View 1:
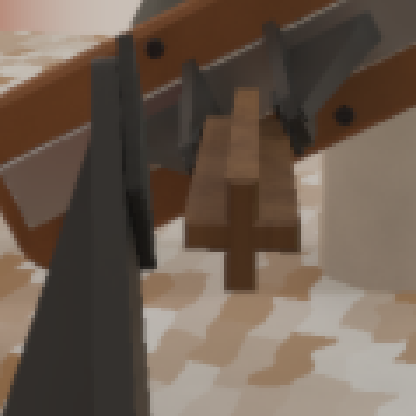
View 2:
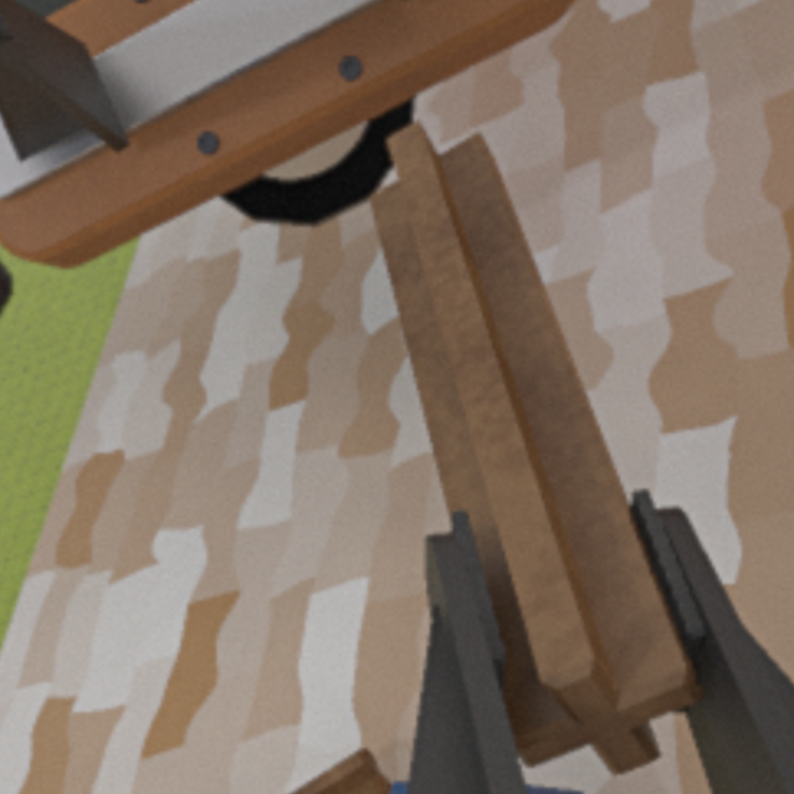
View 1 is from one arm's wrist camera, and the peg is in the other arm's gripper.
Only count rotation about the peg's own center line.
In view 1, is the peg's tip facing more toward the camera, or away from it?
toward

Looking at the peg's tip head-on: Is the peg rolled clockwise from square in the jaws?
yes

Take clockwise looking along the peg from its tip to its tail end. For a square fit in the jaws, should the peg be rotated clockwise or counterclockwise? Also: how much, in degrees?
27° counterclockwise
